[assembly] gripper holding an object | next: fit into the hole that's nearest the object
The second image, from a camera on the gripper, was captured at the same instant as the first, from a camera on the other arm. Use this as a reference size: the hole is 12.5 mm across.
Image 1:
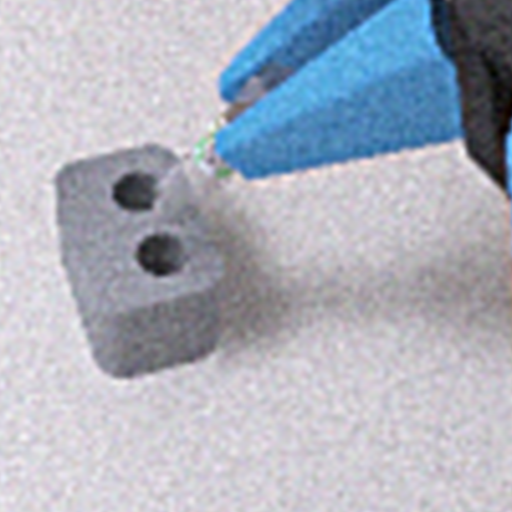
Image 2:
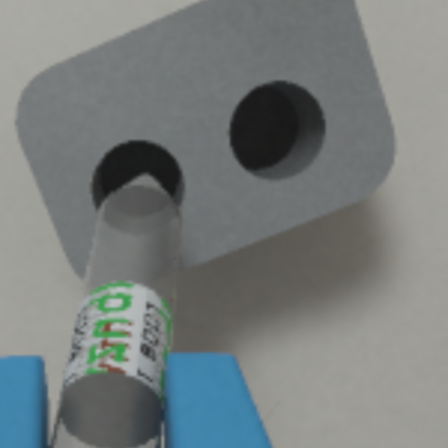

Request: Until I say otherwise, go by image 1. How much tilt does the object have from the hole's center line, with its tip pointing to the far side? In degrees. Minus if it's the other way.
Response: 6.8

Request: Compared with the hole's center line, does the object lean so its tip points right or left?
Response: Left

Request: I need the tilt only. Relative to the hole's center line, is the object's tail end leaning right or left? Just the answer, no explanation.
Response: Right

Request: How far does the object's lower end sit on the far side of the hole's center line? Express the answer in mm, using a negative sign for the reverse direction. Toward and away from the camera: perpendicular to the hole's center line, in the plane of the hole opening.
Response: 1.2

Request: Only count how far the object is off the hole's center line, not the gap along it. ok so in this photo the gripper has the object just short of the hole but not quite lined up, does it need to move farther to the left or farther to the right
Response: farther to the right

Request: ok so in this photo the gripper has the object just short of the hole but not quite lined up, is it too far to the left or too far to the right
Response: too far to the left
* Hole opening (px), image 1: x=162, y=254
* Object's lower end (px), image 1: x=157, y=222
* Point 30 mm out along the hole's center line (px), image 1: x=162, y=168
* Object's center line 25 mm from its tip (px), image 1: x=208, y=165
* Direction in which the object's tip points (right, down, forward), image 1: [-0.45, 0.48, 0.75]
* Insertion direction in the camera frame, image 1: [-0.02, 0.63, 0.77]
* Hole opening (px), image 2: x=137, y=188
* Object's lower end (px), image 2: x=145, y=183
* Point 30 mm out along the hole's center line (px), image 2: x=135, y=209
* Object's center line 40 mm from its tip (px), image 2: x=113, y=398
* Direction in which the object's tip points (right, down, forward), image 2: [0.12, -0.69, 0.71]
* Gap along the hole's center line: 10.3 mm
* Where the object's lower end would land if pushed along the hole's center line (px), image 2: x=145, y=178
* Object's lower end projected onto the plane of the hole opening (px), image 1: x=157, y=250
